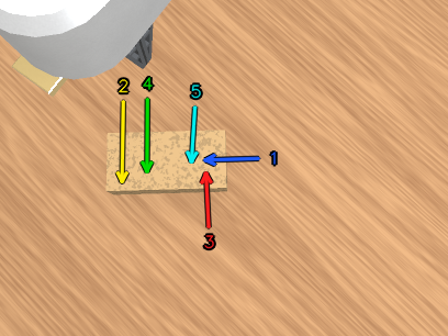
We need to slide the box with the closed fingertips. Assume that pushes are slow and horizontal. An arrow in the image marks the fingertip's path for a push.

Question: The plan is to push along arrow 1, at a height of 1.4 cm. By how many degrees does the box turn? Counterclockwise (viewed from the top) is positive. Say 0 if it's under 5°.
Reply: 0

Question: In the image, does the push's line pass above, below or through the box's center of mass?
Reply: Through it

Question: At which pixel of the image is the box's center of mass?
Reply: (168, 162)
